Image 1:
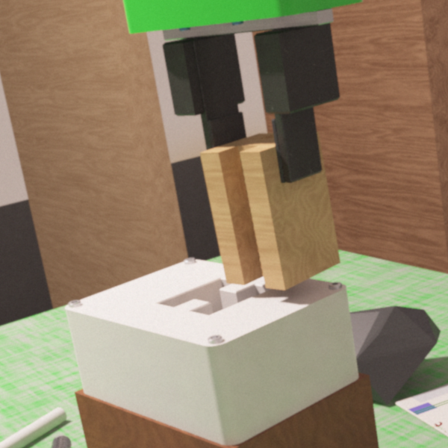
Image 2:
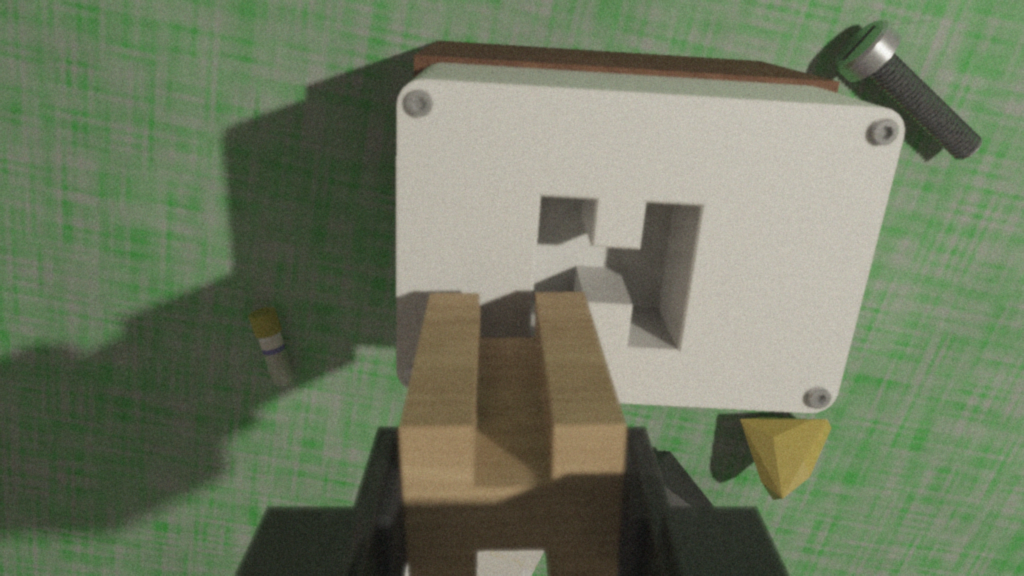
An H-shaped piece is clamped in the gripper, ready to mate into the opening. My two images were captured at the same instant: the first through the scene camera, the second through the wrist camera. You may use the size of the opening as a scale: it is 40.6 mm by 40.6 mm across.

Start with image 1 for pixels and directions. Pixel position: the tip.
(283, 273)

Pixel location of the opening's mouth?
(215, 295)

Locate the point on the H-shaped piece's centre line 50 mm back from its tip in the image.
(264, 171)

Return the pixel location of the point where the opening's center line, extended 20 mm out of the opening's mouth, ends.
(208, 255)

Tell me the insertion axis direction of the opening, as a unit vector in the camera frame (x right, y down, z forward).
[0.14, 0.95, 0.28]

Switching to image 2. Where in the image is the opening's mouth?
(612, 276)

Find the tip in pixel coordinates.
(507, 362)

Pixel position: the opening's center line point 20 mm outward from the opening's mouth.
(623, 307)

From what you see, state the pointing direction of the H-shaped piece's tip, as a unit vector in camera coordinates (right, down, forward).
[-0.02, -0.35, 0.94]

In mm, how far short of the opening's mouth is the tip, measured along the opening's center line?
7.1 mm

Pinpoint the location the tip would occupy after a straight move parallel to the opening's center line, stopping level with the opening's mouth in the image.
(507, 350)

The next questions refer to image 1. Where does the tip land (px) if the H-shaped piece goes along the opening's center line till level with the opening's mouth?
(285, 287)

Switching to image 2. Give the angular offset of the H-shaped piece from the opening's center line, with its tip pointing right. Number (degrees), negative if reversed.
-1

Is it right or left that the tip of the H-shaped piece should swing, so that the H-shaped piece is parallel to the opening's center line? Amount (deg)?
Right, 1°

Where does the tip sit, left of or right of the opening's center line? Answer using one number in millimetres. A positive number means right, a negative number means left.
-30.3

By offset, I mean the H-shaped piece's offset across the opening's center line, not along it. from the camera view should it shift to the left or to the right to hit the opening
to the right

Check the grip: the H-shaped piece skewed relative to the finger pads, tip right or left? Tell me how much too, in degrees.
Left, 1°

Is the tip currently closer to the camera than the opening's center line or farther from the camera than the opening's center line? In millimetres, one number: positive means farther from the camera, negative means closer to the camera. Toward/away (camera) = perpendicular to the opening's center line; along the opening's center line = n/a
16.7

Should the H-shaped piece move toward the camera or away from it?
toward

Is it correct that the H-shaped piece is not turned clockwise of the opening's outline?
Yes

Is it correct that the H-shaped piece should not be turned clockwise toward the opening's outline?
No
